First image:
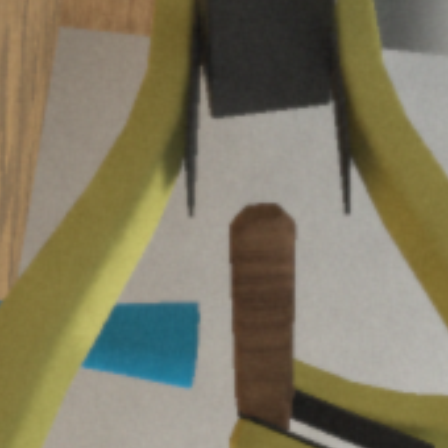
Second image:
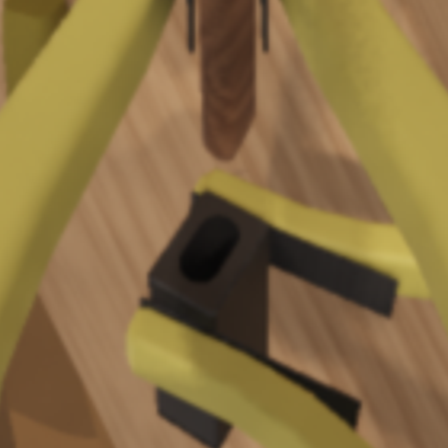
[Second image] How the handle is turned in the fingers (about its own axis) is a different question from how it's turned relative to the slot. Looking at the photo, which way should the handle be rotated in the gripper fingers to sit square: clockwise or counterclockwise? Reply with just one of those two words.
counterclockwise

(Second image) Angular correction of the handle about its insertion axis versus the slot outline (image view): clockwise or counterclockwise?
clockwise

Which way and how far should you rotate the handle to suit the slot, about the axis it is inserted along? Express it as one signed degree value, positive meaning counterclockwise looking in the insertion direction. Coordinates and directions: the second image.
-4°

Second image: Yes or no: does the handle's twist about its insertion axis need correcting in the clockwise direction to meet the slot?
Yes

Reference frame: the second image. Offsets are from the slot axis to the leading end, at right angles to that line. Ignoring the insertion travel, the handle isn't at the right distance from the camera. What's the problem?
It's too close to the camera.

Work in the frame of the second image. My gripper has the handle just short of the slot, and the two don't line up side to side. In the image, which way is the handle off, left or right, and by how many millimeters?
Right, 3.5 mm

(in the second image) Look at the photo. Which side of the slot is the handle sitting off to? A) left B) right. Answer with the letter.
B
